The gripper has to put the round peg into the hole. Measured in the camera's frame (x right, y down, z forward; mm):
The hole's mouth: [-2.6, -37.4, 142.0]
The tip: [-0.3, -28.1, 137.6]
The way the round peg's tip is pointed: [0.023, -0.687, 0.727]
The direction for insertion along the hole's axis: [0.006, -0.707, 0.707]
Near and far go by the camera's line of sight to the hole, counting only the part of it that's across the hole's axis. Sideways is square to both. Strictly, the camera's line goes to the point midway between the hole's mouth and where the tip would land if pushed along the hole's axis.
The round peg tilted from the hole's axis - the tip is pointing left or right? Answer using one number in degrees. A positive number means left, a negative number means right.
-1
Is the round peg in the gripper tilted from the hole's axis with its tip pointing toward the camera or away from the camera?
Away
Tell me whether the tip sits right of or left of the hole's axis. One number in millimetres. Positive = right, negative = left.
2
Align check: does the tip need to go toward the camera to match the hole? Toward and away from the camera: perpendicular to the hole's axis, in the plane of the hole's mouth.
Yes
